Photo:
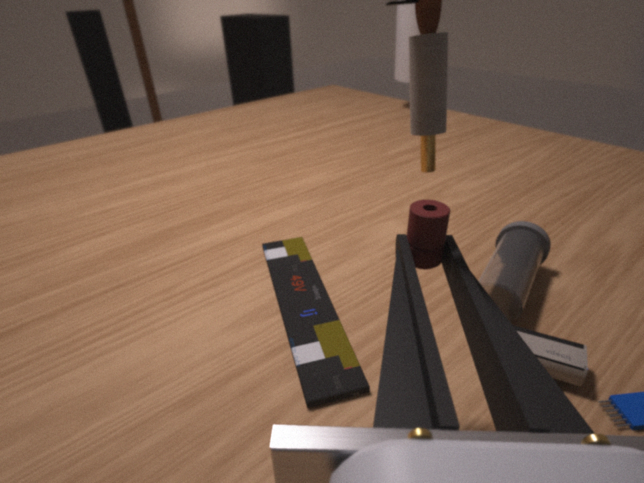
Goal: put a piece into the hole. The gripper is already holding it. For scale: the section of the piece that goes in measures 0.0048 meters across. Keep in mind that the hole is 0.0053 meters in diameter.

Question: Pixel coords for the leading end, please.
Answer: (428, 170)
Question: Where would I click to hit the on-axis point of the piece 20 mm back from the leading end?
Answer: (428, 109)
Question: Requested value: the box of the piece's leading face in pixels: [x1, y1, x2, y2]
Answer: [420, 169, 435, 172]
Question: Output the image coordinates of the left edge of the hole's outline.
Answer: (422, 207)
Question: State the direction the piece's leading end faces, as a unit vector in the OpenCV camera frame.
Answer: [0.10, 0.92, 0.39]
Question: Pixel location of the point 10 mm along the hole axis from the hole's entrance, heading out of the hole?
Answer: (433, 182)
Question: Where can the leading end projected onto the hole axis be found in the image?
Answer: (436, 164)
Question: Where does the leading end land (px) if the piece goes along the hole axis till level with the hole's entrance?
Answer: (422, 215)
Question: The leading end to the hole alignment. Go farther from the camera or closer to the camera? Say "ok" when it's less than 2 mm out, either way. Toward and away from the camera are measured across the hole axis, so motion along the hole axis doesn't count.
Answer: farther
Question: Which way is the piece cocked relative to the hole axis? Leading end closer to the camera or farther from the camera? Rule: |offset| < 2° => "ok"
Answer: closer
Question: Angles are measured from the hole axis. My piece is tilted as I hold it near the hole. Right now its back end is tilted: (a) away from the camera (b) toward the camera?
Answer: a
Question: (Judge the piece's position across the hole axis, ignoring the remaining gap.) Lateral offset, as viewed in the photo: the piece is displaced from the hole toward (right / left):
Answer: Left
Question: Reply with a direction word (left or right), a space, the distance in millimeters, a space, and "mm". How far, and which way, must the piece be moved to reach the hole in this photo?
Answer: right 2.4 mm
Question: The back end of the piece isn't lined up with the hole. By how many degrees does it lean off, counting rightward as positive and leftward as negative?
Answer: -7°
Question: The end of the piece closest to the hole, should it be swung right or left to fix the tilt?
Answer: It should be swung left.
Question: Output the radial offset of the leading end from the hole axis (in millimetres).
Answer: 7.0
